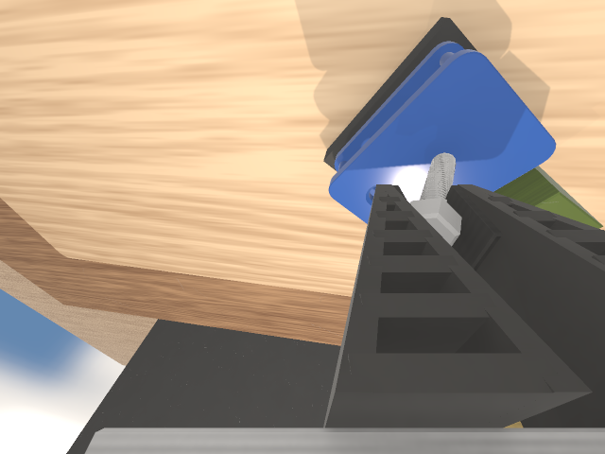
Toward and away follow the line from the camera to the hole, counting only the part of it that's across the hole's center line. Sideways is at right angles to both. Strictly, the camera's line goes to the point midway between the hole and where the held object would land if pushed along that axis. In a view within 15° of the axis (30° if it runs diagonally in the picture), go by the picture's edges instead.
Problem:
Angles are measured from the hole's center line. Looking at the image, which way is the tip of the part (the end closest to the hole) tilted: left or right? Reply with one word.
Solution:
right

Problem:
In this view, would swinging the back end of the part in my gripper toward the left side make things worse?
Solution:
Yes

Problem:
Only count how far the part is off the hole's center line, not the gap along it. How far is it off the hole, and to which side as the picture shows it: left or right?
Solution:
25.3 mm to the right

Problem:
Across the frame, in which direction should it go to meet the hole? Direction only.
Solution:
left

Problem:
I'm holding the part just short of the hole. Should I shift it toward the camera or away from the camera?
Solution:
I should shift it away from the camera.

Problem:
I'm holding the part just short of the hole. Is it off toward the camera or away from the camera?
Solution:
It's off toward the camera.

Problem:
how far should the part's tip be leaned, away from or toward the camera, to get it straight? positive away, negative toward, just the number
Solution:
-7.6°

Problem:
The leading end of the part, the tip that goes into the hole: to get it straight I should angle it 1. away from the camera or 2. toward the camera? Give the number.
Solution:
2
